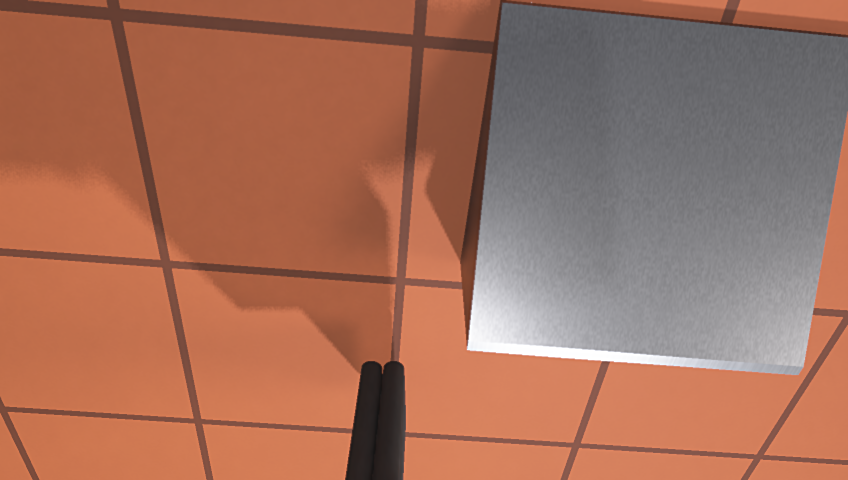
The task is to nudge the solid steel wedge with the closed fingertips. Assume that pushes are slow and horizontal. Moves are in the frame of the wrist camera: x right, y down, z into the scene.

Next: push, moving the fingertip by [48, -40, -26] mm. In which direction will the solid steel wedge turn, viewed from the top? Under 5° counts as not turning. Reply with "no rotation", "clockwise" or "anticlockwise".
clockwise

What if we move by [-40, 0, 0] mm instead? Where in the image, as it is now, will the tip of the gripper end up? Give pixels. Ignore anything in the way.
[200, 393]

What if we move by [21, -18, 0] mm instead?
[479, 313]
